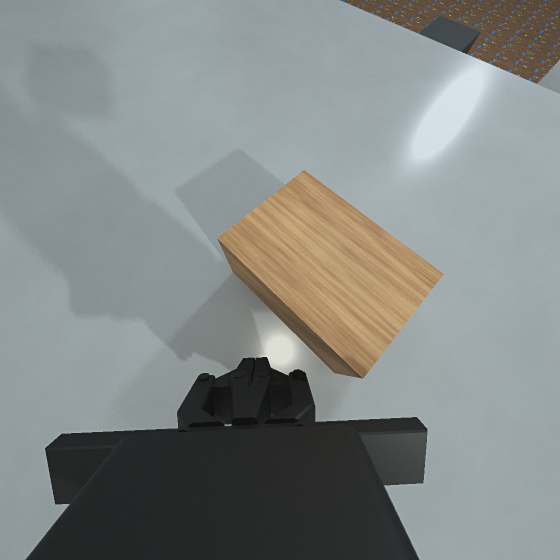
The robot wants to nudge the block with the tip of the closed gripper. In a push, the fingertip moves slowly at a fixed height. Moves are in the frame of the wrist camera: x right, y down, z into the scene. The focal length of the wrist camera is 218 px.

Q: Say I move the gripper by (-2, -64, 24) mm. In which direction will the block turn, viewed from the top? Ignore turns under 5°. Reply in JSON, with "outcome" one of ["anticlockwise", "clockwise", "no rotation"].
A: {"outcome": "clockwise"}

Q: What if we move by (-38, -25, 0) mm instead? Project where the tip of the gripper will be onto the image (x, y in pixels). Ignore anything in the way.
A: (184, 325)
